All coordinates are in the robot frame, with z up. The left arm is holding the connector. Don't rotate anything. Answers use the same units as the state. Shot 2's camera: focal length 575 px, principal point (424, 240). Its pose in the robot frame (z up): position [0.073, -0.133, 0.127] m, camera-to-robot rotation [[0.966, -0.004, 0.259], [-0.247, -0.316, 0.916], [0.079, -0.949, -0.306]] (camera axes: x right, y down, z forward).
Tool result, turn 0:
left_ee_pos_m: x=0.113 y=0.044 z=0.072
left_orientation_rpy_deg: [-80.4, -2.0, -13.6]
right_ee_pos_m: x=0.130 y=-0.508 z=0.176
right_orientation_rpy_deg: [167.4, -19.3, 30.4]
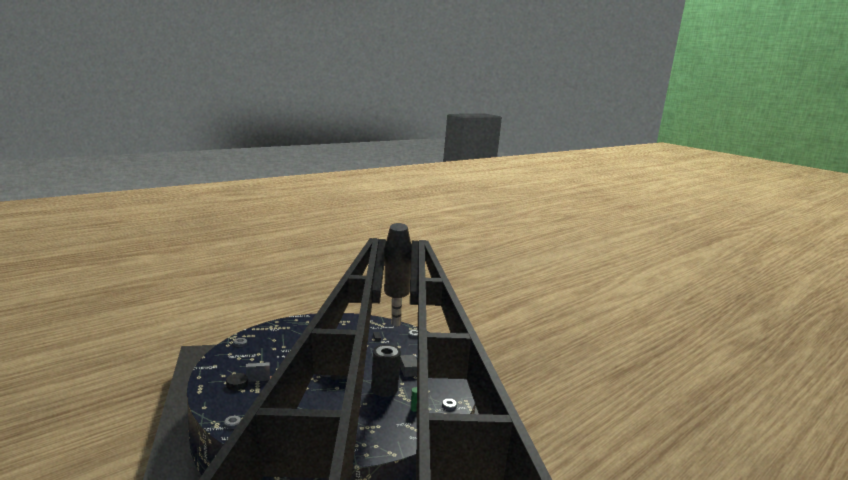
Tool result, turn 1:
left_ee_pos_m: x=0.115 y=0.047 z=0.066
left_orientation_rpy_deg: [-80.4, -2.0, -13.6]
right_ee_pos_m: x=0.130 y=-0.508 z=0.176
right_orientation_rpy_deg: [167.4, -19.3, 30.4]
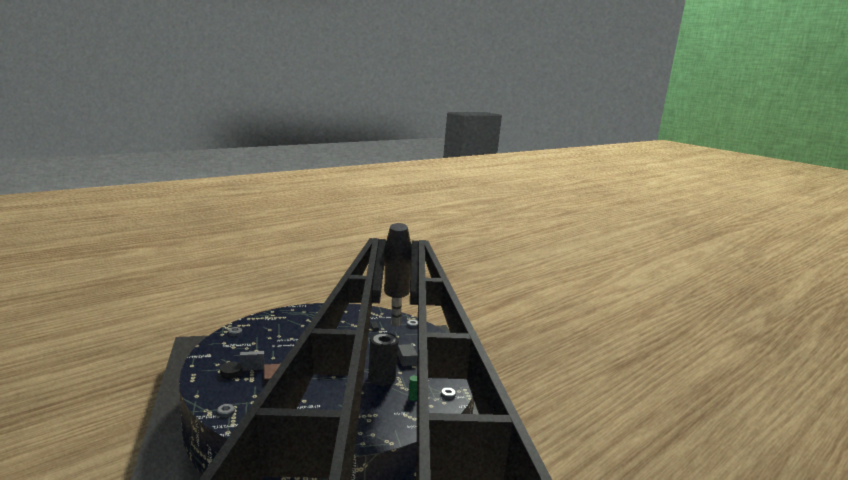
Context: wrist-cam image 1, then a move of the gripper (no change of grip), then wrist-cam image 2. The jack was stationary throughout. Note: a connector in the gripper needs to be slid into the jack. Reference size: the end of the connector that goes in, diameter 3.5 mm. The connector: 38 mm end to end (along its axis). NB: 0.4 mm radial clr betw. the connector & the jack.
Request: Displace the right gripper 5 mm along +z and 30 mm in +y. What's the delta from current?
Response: x=0.000 y=0.030 z=0.005
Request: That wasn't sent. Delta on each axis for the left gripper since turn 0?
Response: x=0.002 y=0.003 z=-0.006
